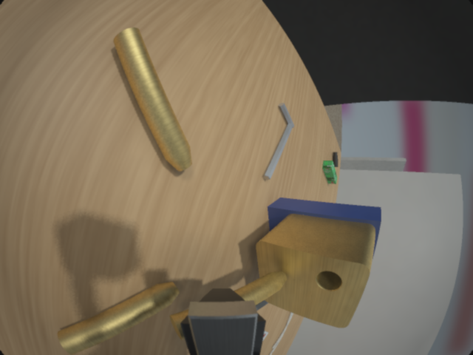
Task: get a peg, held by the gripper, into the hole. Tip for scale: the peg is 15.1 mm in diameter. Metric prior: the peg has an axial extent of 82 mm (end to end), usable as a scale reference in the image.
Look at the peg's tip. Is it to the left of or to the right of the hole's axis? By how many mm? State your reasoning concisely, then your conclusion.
Tip at (282, 276), hole at (328, 281)
Gap along the axis ≈ 1.3 mm
Pushed straight in, it lands at (283, 275)
Its miss has a component of 41.9 px left
Scale that way ≈ 1.36 px/mm
Offset = 41.9 / 1.36 = 30.8 mm
Answer: 30.8 mm left
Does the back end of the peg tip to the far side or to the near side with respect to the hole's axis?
Near side
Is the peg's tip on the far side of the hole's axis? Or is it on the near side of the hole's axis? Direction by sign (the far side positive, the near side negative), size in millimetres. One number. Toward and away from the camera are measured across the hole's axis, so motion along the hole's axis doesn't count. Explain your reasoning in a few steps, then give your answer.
Tip at (282, 276), hole at (328, 281)
Gap along the axis ≈ 1.3 mm
Pushed straight in, it lands at (283, 275)
Its miss has a component of 17.3 px to the far side
Scale that way ≈ 0.93 px/mm
Offset = 17.3 / 0.93 = 18.6 mm
Answer: 18.6
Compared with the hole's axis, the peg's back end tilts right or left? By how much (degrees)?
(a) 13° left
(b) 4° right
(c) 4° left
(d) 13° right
a
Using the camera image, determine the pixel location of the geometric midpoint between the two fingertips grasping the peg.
(222, 302)
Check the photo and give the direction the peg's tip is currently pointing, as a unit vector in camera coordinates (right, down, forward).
[0.79, -0.05, 0.61]
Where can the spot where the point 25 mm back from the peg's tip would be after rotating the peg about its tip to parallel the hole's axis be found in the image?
(262, 298)
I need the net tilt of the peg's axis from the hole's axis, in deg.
15
